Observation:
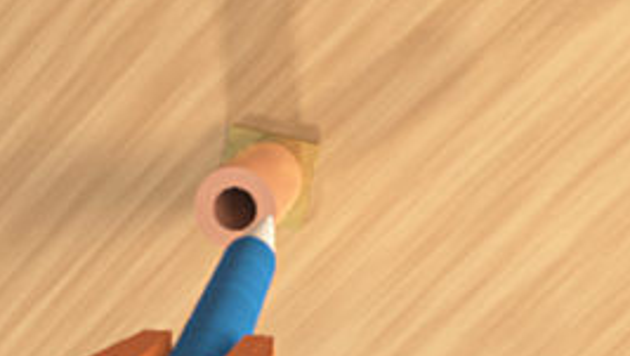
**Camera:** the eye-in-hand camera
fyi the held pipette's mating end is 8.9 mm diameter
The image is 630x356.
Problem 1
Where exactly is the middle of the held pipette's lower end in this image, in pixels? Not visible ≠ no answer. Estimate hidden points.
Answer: x=268, y=219
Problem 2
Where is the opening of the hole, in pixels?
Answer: x=235, y=209
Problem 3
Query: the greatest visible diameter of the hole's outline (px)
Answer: 46
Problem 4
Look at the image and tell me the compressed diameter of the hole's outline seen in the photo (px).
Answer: 43
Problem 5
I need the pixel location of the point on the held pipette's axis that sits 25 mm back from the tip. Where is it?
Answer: x=254, y=250
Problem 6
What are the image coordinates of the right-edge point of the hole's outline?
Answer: x=257, y=208
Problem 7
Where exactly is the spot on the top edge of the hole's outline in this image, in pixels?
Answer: x=233, y=186
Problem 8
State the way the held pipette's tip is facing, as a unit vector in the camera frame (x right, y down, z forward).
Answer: [-0.12, -0.26, 0.96]
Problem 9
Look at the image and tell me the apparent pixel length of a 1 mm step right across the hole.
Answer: 4.6
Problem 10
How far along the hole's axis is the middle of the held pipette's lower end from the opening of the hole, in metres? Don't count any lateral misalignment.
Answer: 0.007 m
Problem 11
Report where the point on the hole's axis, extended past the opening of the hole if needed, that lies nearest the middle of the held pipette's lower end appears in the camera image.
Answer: x=227, y=216
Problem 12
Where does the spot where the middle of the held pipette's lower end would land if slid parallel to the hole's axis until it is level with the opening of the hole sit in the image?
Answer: x=274, y=212
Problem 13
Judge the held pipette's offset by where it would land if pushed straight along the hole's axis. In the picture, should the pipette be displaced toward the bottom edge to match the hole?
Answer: No
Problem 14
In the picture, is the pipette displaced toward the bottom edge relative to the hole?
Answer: Yes
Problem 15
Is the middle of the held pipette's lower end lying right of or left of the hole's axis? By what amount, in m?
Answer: 0.008 m right
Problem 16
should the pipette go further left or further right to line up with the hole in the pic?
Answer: further left
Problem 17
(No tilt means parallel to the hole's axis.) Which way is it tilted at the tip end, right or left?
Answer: left
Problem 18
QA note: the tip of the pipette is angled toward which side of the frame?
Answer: Left
